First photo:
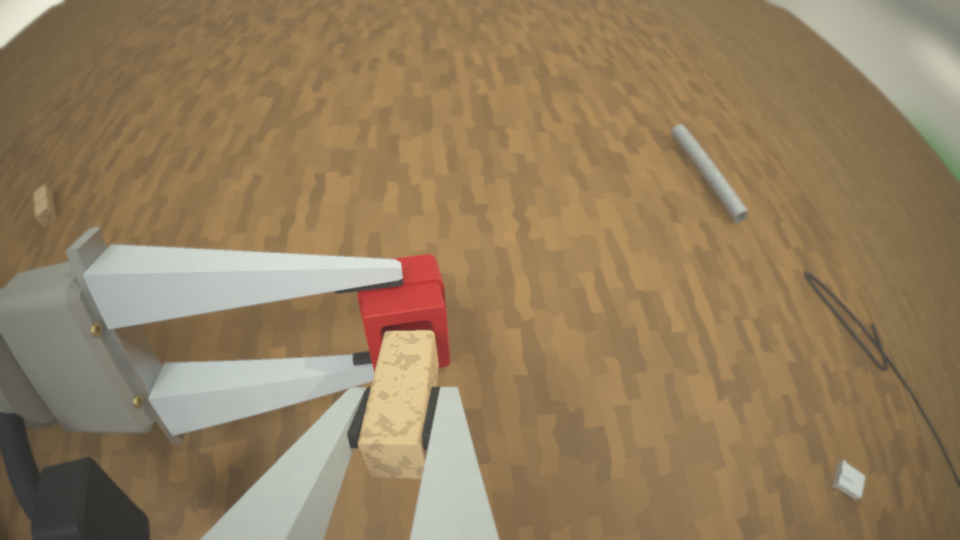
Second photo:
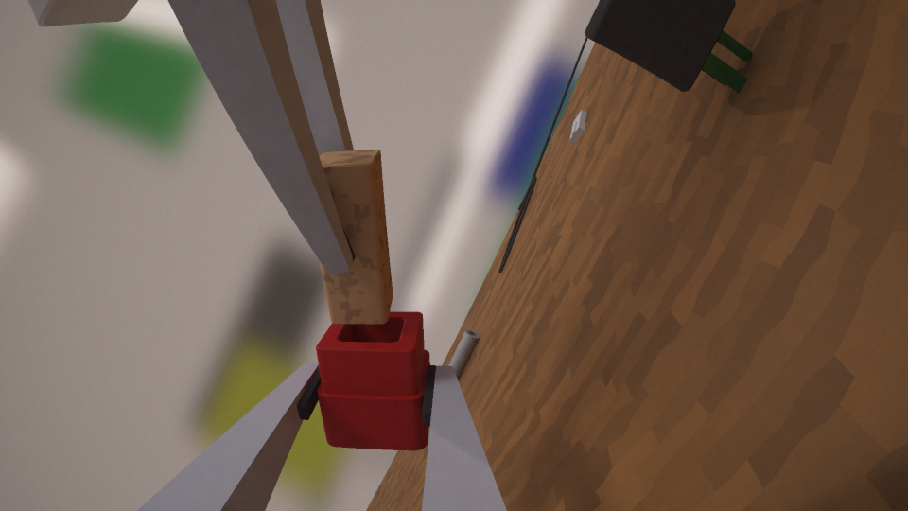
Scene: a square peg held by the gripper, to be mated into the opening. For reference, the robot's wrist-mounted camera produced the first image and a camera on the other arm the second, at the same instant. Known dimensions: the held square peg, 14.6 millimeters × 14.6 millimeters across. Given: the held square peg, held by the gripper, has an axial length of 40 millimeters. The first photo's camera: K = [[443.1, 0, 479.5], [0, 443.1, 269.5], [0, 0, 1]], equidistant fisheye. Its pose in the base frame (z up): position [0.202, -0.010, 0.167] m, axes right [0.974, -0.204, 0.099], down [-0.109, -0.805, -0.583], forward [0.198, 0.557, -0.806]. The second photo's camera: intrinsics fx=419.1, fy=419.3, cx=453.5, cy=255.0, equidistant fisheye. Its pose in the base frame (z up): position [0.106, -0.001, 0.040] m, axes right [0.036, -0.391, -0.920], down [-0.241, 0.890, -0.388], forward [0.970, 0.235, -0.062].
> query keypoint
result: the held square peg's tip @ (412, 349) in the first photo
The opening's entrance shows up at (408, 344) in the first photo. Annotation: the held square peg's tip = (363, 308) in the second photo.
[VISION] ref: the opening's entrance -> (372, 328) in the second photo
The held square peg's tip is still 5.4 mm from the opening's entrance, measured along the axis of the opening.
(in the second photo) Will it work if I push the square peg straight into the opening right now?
No. Swing the square peg's tail end 3 degrees to the right and 12 degrees away from the viewer, pivoting on its tip. Shift the square peg 2.0 mm to the right and 1.2 mm toward the viewer. Then push it straight in.

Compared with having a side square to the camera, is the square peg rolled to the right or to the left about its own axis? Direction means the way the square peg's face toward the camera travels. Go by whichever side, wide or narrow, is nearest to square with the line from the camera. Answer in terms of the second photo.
Left

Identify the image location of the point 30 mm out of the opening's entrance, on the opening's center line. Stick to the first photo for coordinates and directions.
(421, 418)

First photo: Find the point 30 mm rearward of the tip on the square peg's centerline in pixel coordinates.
(398, 430)

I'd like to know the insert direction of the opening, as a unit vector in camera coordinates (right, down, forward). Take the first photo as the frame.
[-0.23, -0.50, 0.84]

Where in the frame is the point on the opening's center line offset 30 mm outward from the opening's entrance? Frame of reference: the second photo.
(364, 214)

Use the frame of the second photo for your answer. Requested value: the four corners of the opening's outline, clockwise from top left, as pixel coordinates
(351, 317), (405, 317), (398, 341), (336, 340)

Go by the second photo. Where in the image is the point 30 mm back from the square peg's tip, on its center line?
(348, 198)

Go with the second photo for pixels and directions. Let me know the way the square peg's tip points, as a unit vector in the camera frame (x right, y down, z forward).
[0.02, 0.89, 0.45]

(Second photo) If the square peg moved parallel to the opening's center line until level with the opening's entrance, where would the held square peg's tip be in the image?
(364, 327)

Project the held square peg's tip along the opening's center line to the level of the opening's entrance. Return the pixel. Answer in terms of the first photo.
(410, 338)

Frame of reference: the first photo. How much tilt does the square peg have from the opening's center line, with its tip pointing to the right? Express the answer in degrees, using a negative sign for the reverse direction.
13

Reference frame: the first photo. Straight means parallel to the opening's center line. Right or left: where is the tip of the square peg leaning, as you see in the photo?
right
